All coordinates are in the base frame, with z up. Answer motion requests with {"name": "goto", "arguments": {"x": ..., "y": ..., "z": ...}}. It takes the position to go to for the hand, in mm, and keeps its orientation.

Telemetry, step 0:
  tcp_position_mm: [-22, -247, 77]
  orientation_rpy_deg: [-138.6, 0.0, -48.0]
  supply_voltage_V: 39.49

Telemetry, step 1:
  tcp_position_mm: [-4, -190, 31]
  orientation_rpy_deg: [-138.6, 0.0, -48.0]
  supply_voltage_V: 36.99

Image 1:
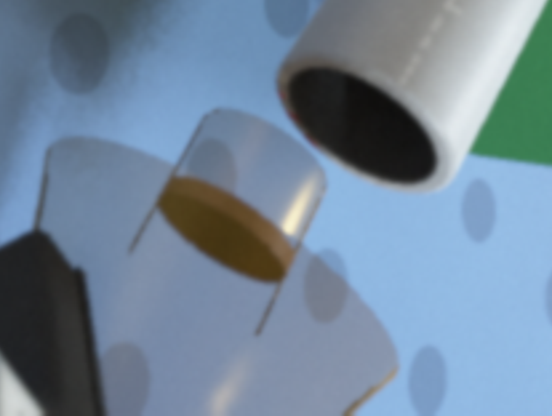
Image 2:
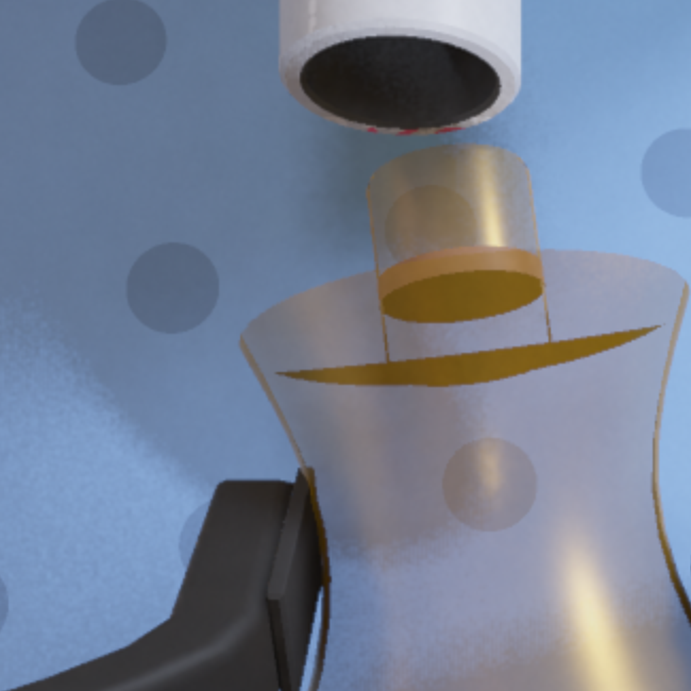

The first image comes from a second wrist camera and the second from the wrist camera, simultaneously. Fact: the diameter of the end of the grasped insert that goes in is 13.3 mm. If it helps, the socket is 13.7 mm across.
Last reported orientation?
[-138.6, 0.0, -48.0]

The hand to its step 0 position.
{"name": "goto", "arguments": {"x": -22, "y": -247, "z": 77}}
